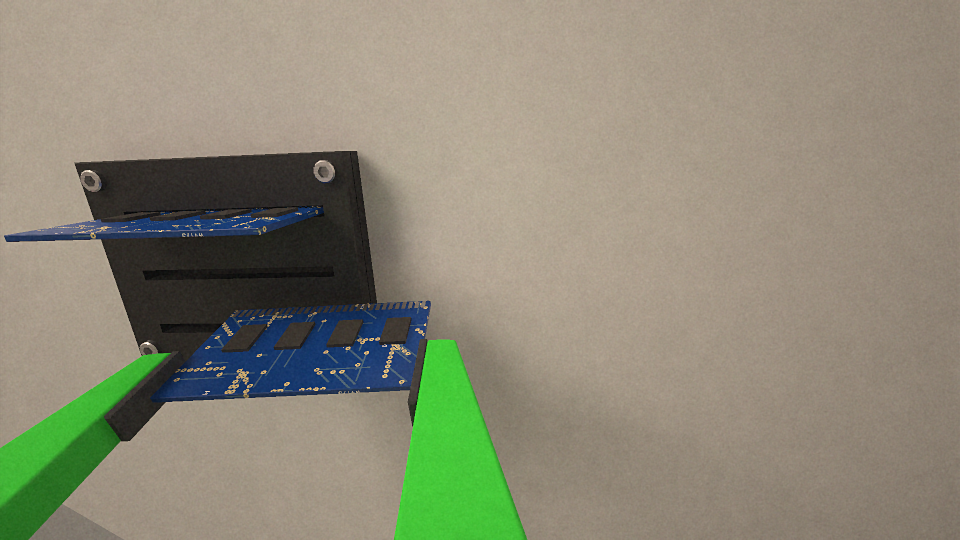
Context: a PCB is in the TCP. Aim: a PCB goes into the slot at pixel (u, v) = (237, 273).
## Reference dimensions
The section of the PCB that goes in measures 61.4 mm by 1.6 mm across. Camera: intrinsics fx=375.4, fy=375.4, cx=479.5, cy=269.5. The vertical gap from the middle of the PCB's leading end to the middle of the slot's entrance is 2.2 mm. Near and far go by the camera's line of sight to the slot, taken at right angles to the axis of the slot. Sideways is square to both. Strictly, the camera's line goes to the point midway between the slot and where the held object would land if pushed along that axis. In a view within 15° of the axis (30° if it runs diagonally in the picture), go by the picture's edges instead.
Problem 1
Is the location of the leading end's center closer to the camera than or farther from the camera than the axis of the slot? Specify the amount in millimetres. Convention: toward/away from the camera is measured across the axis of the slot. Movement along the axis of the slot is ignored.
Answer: closer, 21.4 mm
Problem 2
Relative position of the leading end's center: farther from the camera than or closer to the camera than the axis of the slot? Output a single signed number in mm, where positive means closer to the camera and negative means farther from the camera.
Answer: 21.4
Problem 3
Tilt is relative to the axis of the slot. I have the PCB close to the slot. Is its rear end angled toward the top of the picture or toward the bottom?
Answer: Bottom
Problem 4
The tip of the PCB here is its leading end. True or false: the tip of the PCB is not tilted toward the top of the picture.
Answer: False
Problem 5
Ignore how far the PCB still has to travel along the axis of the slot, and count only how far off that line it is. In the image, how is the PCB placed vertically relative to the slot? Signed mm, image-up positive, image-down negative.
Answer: -24.8 mm
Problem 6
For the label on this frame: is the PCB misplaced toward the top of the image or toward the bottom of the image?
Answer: Bottom
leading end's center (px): (333, 307)
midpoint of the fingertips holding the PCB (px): (304, 355)
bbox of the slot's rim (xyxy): [142, 266, 334, 280]
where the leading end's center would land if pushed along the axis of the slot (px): (336, 304)
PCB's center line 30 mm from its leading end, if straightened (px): (280, 356)
